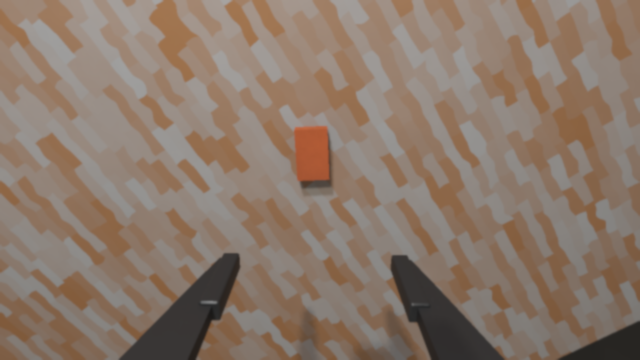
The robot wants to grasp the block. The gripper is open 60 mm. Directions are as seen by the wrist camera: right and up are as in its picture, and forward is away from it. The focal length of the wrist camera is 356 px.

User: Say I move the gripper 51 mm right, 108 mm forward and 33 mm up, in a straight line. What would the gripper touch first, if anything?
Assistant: Nothing

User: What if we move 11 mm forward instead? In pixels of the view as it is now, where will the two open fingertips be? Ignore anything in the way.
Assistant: [246, 254] and [385, 256]

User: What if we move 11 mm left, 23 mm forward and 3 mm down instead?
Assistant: [226, 255] and [356, 257]

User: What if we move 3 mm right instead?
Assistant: [247, 260] and [398, 262]

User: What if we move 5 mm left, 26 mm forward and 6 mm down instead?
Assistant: [241, 261] and [368, 262]
